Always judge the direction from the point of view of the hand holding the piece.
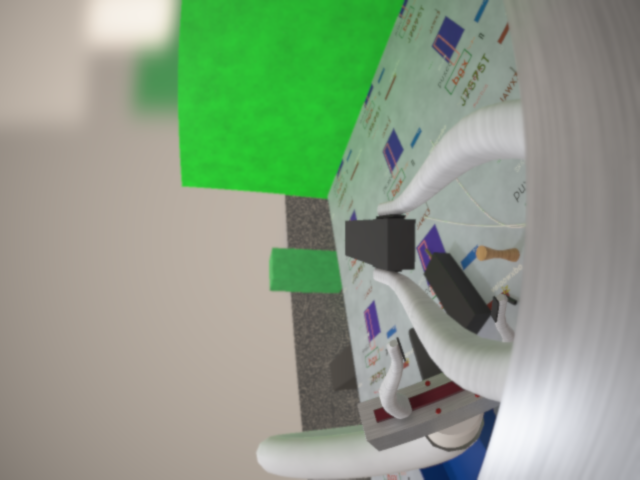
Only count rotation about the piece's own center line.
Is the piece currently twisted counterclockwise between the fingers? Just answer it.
yes
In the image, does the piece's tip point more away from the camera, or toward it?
away
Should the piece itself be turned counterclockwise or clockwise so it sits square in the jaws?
clockwise
